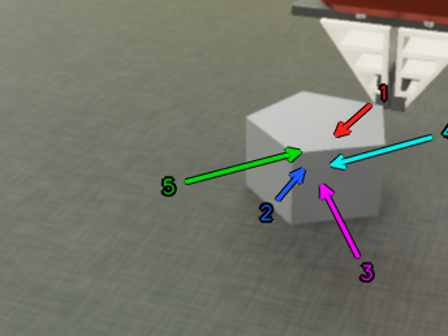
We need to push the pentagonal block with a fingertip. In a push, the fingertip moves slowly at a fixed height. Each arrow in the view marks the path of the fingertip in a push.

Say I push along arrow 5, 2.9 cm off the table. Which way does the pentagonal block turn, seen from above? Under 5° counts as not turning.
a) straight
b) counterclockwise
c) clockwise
b
